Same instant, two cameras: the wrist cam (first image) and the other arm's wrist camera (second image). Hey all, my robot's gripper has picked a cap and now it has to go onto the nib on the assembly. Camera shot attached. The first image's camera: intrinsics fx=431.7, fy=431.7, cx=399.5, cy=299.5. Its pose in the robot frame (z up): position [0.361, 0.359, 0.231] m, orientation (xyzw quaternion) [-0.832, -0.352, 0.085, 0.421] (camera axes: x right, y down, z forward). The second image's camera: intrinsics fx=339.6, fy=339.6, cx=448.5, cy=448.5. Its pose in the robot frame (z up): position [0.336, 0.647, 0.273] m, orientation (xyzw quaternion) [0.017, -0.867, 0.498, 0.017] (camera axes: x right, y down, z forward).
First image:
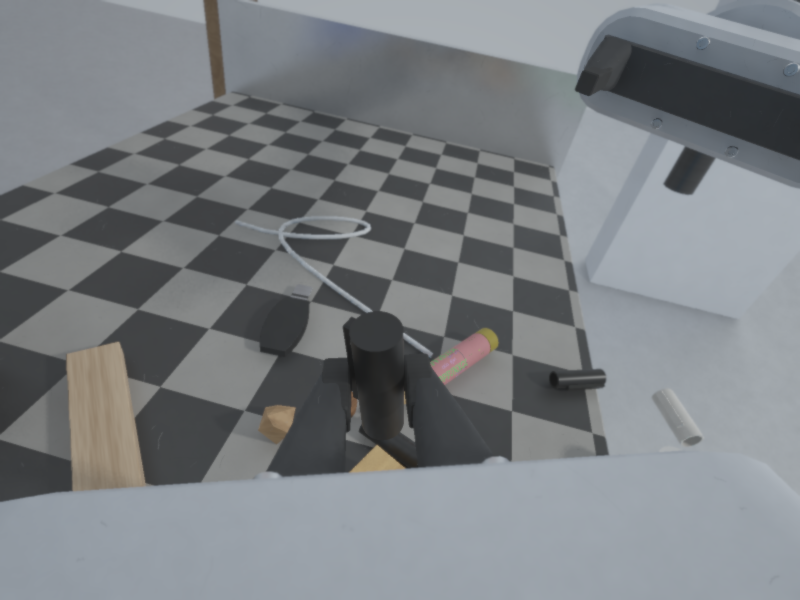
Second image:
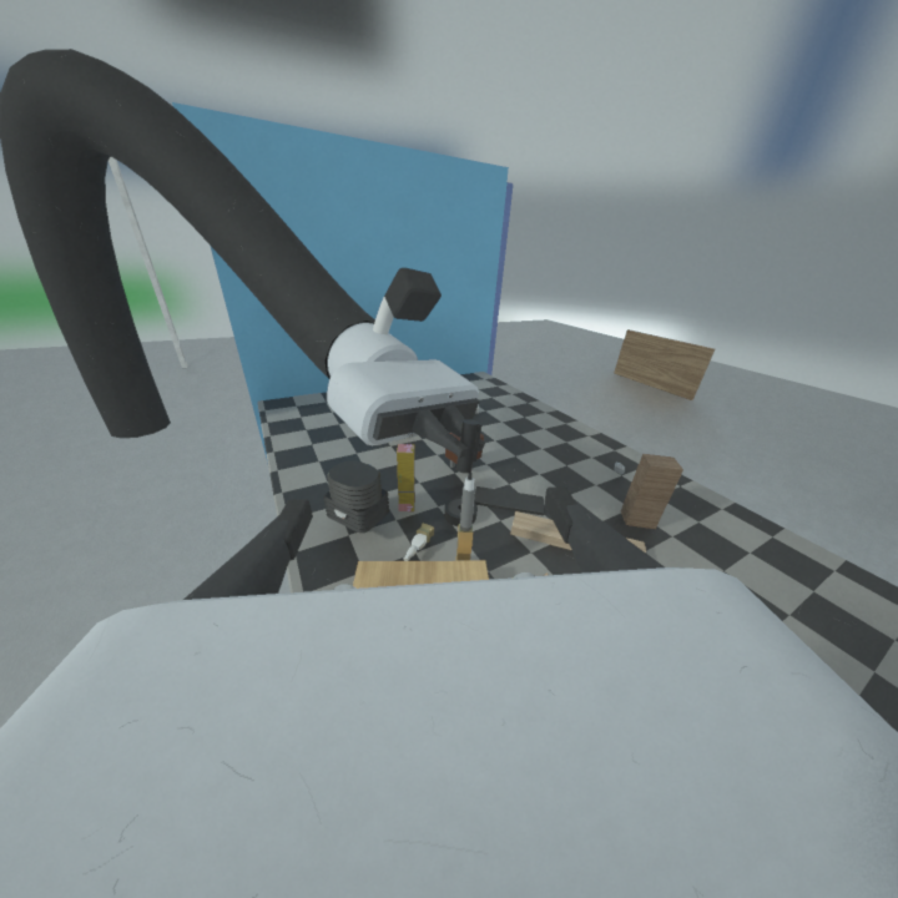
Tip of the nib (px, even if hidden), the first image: (319, 467)
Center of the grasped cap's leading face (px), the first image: (383, 421)
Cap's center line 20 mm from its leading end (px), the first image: (380, 381)
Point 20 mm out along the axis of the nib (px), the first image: (316, 433)
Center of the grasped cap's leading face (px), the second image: (463, 470)
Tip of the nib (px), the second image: (470, 472)
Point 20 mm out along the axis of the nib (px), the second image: (472, 451)
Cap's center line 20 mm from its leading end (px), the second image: (467, 446)
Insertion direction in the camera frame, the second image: [-0.05, 0.91, 0.41]
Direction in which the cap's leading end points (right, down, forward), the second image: [-0.12, 0.93, 0.35]
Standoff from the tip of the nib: 12 mm
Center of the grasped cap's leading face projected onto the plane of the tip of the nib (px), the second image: (462, 483)
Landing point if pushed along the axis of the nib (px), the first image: (380, 440)
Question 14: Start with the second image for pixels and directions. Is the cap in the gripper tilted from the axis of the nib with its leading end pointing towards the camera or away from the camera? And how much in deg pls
4 deg towards
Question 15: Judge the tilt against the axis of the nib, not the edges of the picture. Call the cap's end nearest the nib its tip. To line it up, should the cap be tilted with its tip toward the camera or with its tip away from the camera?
Tilt it 4° with its tip away from the camera.
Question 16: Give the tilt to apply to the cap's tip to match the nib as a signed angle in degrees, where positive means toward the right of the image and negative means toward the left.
+4°
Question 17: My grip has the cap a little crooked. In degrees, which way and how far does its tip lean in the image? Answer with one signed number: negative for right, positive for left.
4°
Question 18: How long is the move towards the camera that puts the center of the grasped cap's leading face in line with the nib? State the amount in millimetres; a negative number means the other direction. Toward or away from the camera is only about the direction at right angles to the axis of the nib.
-19
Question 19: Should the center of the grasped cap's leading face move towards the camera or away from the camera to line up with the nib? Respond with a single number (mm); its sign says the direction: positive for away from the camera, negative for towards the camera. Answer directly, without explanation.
19
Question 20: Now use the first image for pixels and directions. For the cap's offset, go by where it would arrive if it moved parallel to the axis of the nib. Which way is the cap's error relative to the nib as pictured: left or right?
Right
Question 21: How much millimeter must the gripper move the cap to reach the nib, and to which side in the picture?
18 mm to the left
